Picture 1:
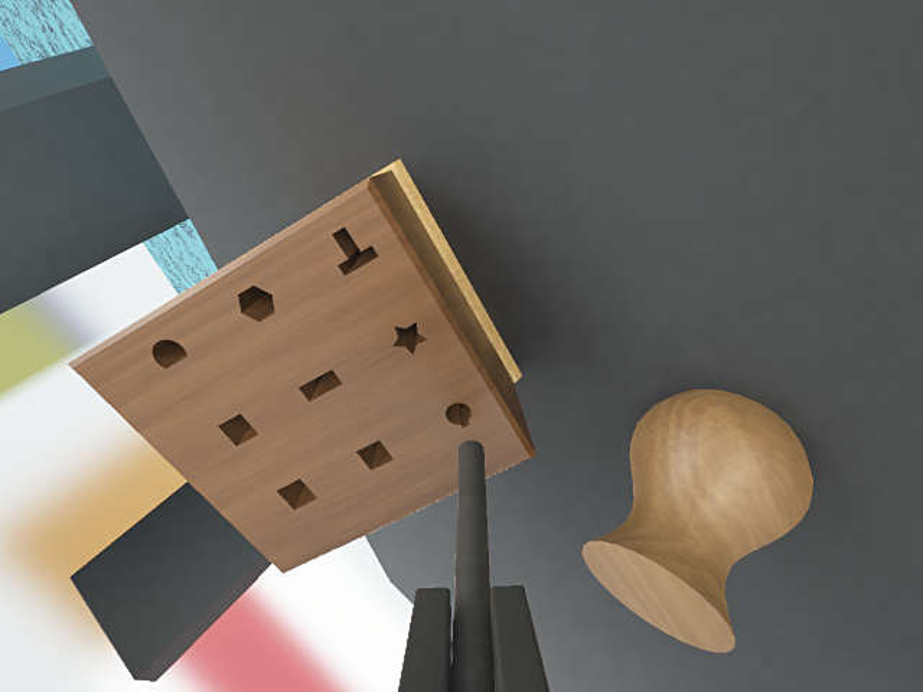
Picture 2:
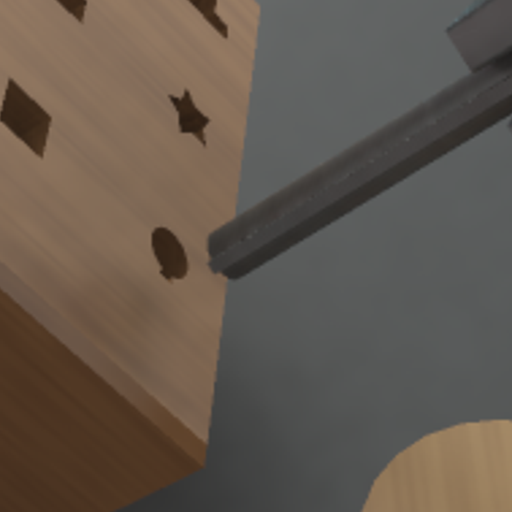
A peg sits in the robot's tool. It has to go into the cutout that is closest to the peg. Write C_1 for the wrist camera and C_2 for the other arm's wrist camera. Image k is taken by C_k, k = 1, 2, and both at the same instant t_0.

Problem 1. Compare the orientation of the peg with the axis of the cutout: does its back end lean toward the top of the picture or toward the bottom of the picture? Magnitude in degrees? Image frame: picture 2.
up, 3°
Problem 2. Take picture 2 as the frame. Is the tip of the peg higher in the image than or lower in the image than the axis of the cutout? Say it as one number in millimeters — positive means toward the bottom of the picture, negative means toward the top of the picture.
3.8
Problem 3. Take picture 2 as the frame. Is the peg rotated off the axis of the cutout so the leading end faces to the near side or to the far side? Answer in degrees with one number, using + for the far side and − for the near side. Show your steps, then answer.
If it were straight, the peg would be seen about 61° from end-on
It's seen about 57° from end-on
Its back end leans 61 - 57 = 4° to the near side, so its leading end points to the far side
Answer: 4
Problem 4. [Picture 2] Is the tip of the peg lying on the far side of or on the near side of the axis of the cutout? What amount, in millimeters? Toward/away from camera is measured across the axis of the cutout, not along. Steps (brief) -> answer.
Picture 2: leading end at (224, 255), cutout at (169, 252)
Picture 1: leading end at (471, 450), cutout at (458, 413)
Let g be the gap along the axis, d the offset away from picture 2's camera, and s the offset downward in picture 2
s ≈ 3.8 mm
In picture 2 it looks 6.2 mm out along the axis: 0.86 g + 0.51 d = 6.2
In picture 1 it looks 10.3 mm out along the axis: 0.53 g - 0.84 d + 0.14 s = 10.3
Solving: g = 10.3 mm, d = -5.2 mm
Answer: near side, 5.2 mm
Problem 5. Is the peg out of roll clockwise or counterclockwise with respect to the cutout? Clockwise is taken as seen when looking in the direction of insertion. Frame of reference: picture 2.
clockwise
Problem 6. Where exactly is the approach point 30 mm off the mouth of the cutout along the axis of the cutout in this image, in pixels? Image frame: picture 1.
(463, 481)
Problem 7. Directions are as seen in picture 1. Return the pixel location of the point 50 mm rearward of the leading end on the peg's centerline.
(472, 627)
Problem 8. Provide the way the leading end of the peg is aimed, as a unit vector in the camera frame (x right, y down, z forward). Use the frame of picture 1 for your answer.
[0.02, -0.44, 0.90]
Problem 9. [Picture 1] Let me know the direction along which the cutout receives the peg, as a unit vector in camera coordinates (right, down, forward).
[-0.04, -0.39, 0.92]
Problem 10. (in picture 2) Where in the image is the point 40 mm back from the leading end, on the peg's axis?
(456, 113)
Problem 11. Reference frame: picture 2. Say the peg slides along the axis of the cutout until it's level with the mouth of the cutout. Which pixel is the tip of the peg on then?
(165, 287)
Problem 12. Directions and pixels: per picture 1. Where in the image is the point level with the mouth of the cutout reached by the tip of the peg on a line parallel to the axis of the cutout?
(469, 429)
